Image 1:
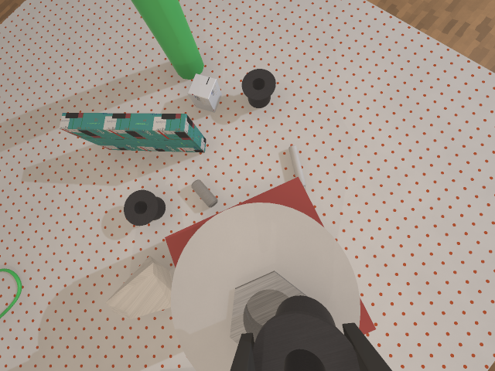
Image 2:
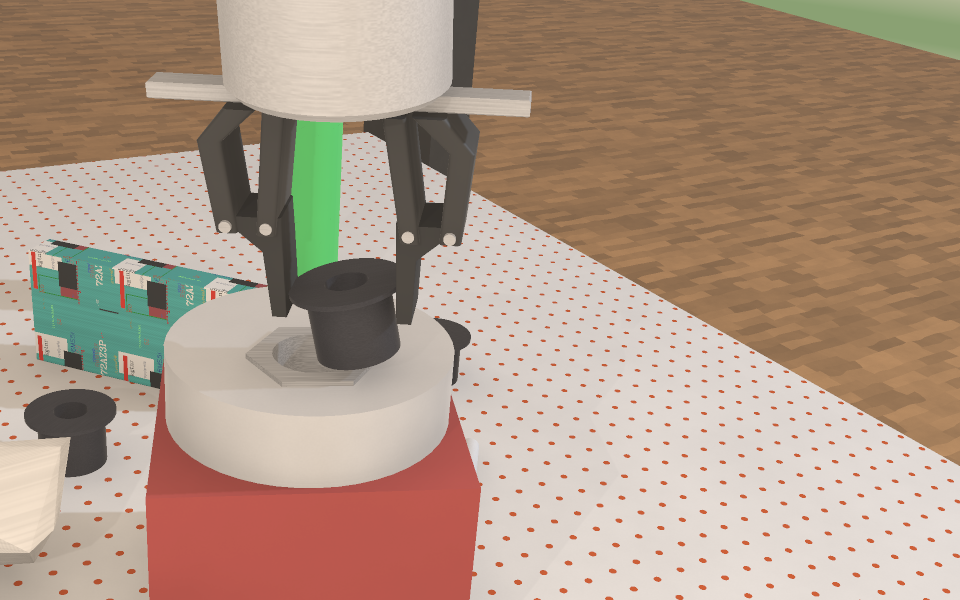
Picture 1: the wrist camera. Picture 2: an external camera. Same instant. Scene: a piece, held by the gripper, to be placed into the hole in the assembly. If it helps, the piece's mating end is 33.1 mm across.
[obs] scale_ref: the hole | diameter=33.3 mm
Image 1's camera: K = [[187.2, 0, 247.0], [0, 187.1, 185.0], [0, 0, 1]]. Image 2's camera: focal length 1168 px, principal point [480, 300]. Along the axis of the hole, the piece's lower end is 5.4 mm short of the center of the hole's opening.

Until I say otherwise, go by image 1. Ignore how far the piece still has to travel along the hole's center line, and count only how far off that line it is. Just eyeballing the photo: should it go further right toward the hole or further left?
It should go further left.
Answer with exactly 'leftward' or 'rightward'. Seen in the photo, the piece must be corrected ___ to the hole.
leftward
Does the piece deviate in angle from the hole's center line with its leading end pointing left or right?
right
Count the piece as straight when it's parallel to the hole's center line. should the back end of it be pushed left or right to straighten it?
right
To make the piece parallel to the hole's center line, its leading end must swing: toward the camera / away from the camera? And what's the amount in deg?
away, 1 deg
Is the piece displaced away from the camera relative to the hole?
Yes
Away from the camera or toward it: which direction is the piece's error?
Away from the camera.
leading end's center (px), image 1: [304, 326]
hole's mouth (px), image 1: [270, 319]
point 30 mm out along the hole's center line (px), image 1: [273, 356]
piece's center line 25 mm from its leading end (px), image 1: [304, 362]
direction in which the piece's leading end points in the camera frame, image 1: [0.28, 0.09, 0.95]
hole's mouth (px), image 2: [314, 353]
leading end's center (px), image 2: [358, 349]
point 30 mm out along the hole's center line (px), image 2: [316, 284]
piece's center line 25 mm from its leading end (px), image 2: [348, 292]
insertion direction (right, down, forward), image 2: [-0.09, 0.91, 0.41]
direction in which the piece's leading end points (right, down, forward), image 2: [0.12, 0.90, 0.42]
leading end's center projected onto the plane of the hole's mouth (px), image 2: [358, 361]
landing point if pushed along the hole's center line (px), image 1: [302, 321]
